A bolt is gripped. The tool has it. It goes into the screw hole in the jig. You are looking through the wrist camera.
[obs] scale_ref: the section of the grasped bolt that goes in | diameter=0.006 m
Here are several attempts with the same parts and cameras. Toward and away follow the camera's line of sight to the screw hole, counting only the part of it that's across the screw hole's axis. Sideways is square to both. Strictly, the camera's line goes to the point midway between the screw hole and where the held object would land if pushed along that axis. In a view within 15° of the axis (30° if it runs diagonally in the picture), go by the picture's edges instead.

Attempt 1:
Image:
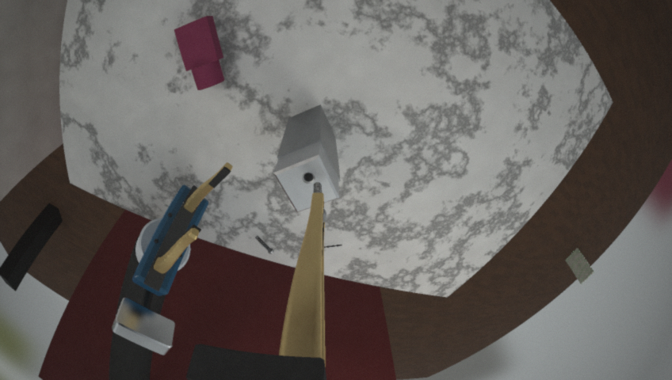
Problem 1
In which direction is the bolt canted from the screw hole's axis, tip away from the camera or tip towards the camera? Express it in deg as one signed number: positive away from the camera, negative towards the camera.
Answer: 3.5
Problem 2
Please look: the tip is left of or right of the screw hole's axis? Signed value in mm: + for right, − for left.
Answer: 6.9
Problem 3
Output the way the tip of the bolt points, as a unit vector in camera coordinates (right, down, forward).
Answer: [-0.08, -0.48, 0.87]

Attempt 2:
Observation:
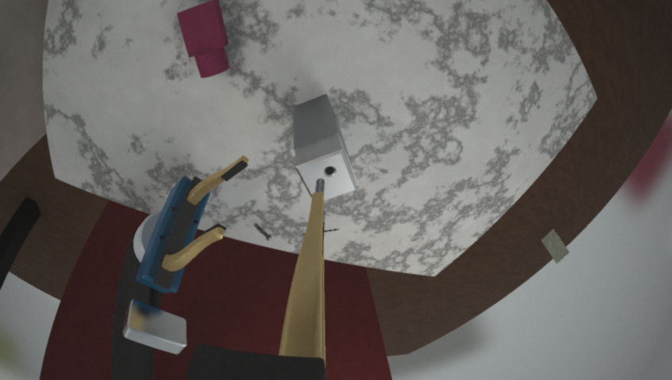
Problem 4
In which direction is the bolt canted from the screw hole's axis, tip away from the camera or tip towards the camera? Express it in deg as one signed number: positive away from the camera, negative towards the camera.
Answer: 3.8
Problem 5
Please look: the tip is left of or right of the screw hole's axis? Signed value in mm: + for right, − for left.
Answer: -7.5
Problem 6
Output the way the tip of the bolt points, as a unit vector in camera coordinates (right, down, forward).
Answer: [0.00, -0.55, 0.83]

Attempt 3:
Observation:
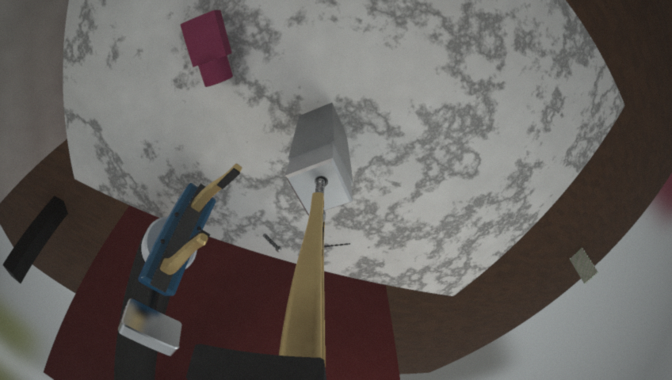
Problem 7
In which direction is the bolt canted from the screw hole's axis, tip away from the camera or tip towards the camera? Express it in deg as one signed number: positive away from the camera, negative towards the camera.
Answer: 0.0
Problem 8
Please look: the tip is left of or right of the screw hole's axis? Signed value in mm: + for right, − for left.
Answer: -0.5
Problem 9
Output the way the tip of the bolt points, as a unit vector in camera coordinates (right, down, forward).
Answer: [0.00, -0.55, 0.83]

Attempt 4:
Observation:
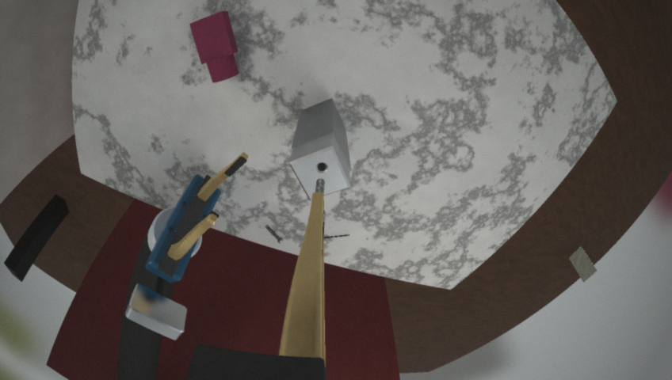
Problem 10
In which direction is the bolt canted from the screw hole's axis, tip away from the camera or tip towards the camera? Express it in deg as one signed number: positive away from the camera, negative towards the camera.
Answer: 0.0
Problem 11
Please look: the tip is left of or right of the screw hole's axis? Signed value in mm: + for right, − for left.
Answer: 0.0
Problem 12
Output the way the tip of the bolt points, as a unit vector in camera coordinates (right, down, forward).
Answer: [0.00, -0.55, 0.83]

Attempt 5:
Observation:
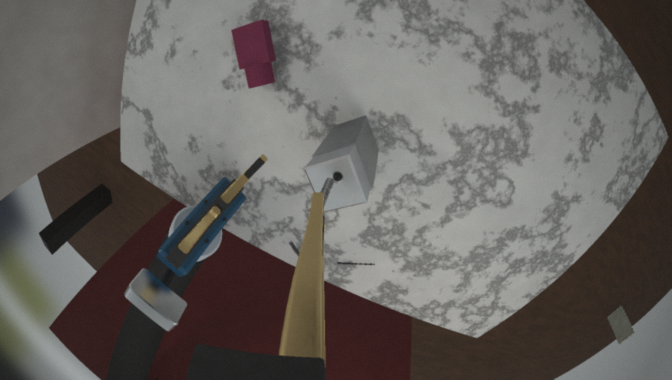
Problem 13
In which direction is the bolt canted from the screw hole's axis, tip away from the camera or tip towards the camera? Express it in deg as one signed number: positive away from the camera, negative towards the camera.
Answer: -7.9
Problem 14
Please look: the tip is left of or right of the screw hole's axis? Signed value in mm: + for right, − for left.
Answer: -2.9
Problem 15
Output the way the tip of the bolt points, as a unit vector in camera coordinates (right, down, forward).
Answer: [0.22, -0.56, 0.80]

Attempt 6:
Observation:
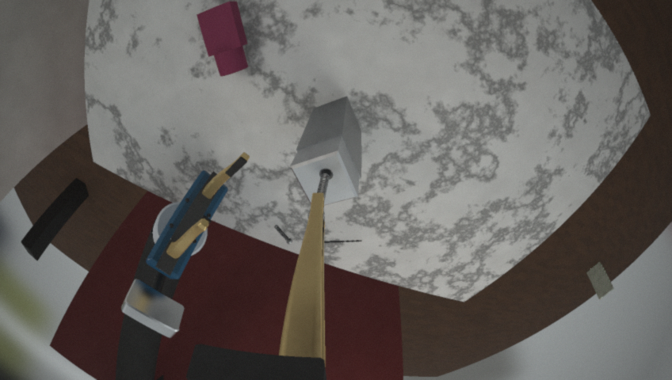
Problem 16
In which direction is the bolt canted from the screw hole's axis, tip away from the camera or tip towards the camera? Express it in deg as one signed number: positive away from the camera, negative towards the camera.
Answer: -5.9
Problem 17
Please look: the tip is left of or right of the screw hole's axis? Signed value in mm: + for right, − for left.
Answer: -0.2
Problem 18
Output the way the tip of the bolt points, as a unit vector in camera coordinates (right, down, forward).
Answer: [0.11, -0.64, 0.76]

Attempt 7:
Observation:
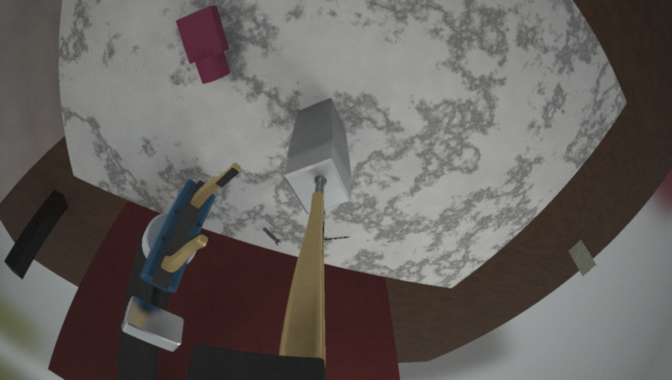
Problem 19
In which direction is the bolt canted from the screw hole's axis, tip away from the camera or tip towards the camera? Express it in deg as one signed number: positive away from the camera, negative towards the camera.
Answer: 0.1
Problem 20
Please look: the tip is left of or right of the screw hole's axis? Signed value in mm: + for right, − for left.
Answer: 0.3
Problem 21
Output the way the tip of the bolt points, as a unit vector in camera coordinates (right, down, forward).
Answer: [0.00, -0.59, 0.81]

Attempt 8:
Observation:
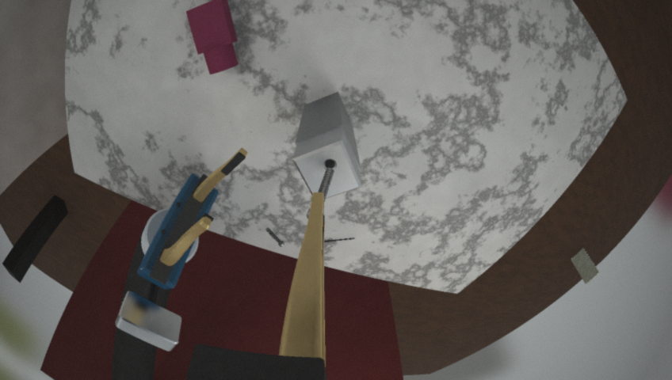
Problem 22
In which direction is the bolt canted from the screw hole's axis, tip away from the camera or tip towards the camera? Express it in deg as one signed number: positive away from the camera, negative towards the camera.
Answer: -16.4
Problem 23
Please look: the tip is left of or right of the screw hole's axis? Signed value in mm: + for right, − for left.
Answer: 0.4
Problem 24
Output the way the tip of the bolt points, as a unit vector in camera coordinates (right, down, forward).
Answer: [0.23, -0.74, 0.64]
